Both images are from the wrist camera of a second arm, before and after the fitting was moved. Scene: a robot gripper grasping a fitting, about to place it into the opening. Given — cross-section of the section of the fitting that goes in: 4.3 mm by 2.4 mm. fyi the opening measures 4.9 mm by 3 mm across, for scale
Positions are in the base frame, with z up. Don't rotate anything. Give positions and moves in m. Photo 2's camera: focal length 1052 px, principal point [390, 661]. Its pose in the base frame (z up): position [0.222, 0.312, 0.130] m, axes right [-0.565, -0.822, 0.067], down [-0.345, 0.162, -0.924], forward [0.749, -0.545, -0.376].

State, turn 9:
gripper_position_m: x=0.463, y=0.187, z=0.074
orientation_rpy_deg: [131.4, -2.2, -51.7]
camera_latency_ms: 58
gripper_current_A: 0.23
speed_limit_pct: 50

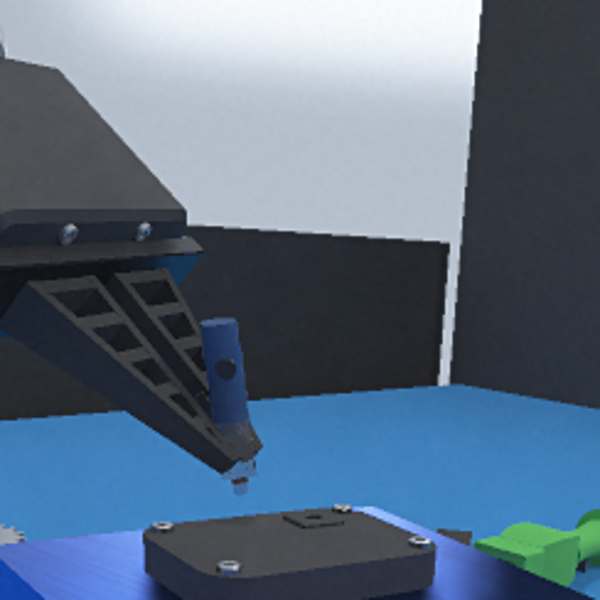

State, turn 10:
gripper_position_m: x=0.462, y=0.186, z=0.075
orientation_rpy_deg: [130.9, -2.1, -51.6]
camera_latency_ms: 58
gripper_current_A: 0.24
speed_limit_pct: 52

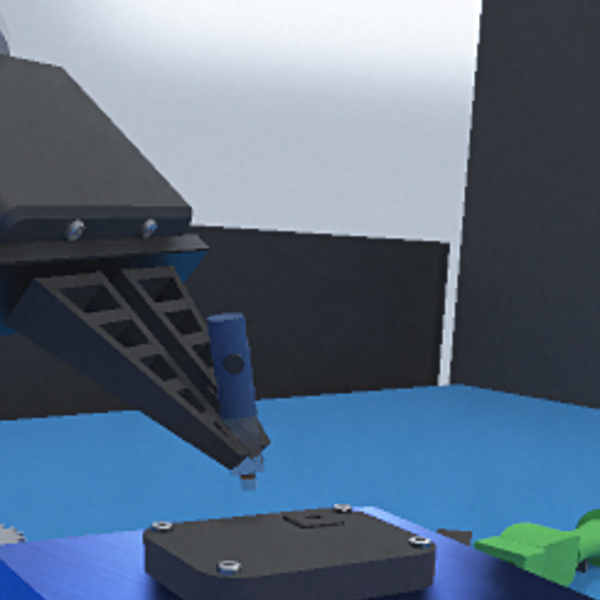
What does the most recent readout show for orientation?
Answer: [130.9, -2.1, -51.6]
